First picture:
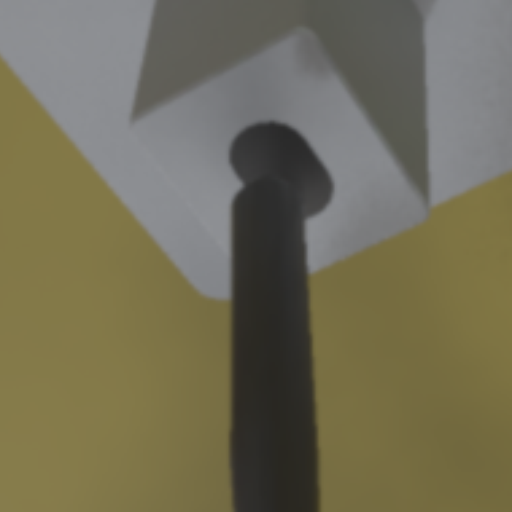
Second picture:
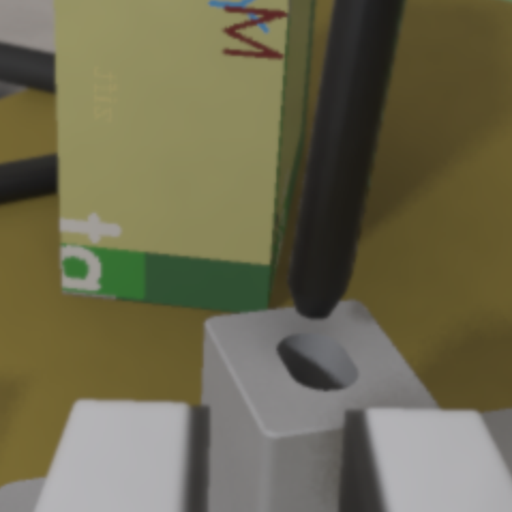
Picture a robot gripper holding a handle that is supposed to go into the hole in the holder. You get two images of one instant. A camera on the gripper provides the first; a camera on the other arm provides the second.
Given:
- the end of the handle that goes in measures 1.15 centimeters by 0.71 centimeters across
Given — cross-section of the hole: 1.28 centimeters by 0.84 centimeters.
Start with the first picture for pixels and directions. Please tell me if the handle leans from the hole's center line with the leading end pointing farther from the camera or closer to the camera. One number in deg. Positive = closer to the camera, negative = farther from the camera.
-2
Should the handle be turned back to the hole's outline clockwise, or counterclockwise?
counterclockwise
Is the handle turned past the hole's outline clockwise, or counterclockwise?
clockwise
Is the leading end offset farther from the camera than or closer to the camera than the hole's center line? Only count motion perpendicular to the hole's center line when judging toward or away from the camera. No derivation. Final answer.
closer
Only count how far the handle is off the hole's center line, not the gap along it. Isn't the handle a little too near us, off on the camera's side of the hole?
Yes
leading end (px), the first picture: (267, 205)
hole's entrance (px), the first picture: (281, 172)
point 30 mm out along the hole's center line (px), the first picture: (265, 373)
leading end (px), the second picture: (315, 305)
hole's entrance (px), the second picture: (317, 361)
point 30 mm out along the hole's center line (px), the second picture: (339, 128)
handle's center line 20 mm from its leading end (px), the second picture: (343, 148)
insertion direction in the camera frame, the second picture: [-0.04, 0.84, 0.54]
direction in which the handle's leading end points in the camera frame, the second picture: [-0.12, 0.84, 0.52]
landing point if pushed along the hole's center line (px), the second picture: (310, 354)
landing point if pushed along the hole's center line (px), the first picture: (271, 163)
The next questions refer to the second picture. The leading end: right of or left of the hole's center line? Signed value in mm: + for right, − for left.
-0.9
